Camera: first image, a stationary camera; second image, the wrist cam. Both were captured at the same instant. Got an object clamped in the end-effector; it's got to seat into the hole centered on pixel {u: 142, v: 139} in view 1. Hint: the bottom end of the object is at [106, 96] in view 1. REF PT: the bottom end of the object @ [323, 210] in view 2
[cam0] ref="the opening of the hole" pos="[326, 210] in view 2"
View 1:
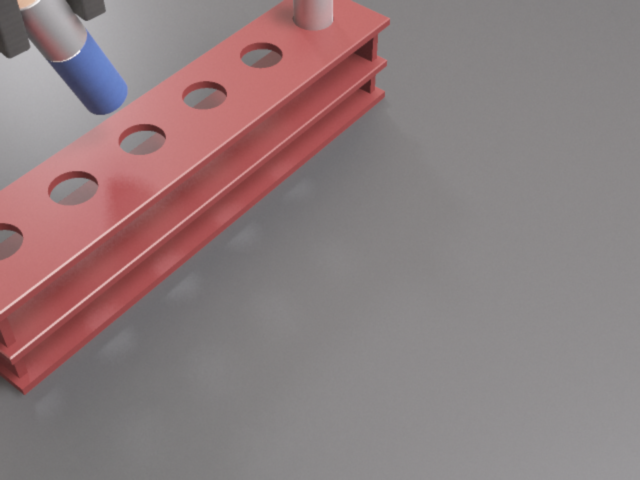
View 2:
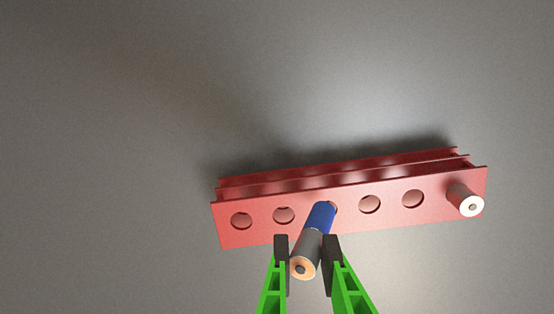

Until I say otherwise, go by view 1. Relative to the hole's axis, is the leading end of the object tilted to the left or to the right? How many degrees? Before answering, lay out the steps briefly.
Leading end at [106, 96]
30 mm back along its center line: [59, 35]
If it were straight, that would be at [89, 12]
The difference has a component of 33.6 px to the left
At about 3.64 px/mm, that's 33.6 / 3.64 = 9.2 mm
Its tail end leans asin(9.2 / 30) = 18° that way, so its leading end points to the right
Answer: 18 degrees right
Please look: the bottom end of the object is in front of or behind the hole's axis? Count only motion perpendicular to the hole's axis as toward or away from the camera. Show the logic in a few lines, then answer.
View 1: leading end at [106, 96], hole at [142, 139]
View 2: leading end at [323, 210], hole at [326, 210]
Let g be the gap along the axis, d the offset away from view 1's camera, and s the offset to the right in view 1
s ≈ -8.3 mm
In view 1 it looks 14.6 mm out along the axis: 0.76 g + 0.65 d + 0.01 s = 14.6
In view 2 it looks -0.2 mm out along the axis: 0.56 g - 0.57 d + 0.6 s = -0.2
Solving: g = 14.4 mm, d = 5.8 mm
Answer: Behind
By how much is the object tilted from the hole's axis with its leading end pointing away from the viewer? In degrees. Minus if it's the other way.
12
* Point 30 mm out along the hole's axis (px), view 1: [128, 61]
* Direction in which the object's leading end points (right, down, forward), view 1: [0.23, 0.43, 0.87]
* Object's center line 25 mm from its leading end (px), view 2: [313, 235]
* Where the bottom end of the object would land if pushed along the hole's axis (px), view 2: [320, 198]
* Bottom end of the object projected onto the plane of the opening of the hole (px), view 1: [113, 131]
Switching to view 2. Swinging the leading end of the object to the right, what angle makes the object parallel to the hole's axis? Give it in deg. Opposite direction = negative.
-21
